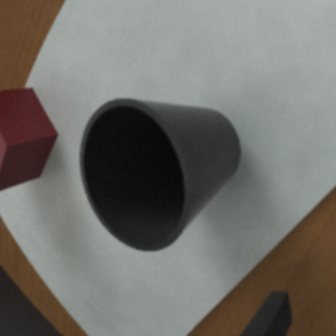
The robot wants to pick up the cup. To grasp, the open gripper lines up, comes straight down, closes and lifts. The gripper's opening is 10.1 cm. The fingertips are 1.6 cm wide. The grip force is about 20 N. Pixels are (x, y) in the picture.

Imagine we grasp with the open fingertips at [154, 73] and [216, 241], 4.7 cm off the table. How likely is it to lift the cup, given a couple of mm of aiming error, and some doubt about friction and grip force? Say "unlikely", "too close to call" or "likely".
likely
